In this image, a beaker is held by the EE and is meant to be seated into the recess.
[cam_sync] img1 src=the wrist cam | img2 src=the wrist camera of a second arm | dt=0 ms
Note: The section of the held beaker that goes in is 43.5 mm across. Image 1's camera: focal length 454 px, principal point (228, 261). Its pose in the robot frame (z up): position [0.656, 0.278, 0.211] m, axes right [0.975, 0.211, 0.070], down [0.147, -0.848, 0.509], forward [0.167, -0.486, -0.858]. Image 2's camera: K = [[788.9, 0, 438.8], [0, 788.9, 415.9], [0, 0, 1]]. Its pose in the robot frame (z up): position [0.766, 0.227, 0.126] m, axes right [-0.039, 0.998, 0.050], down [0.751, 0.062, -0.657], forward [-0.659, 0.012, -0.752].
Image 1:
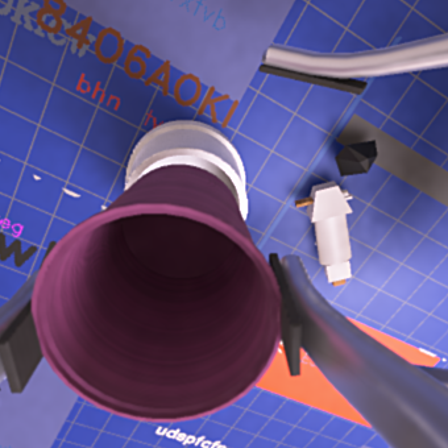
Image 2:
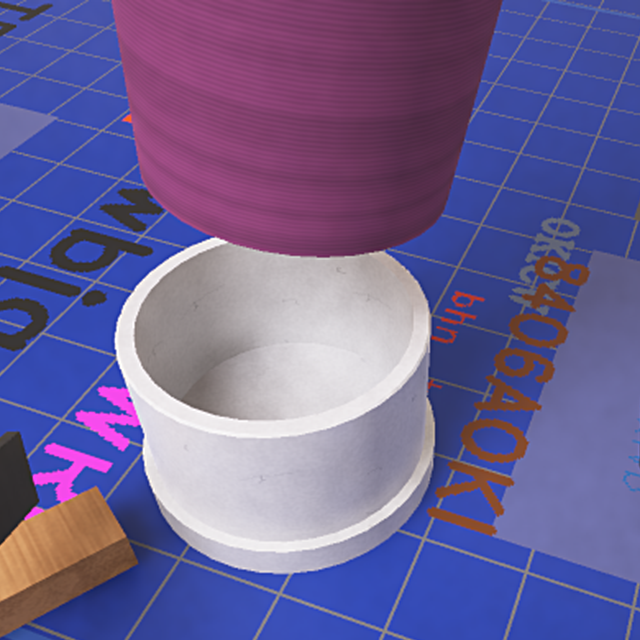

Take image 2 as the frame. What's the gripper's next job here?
Tilt the beaker's back end 8° left and 2° towards the camera, pivoting on its leading end. Shift the beaker 6 mm left and 1 mm towards the camera. Then slide it straight in.
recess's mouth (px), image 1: (185, 209)
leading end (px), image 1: (180, 224)
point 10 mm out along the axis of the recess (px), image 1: (185, 219)
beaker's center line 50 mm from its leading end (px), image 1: (167, 285)
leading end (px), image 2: (299, 168)
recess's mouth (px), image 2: (276, 317)
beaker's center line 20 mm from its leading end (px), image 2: (308, 24)
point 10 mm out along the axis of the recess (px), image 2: (270, 269)
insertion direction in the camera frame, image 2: [-0.05, 0.66, 0.75]
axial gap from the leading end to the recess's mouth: 27 mm
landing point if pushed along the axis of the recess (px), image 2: (312, 310)
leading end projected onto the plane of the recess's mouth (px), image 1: (182, 195)
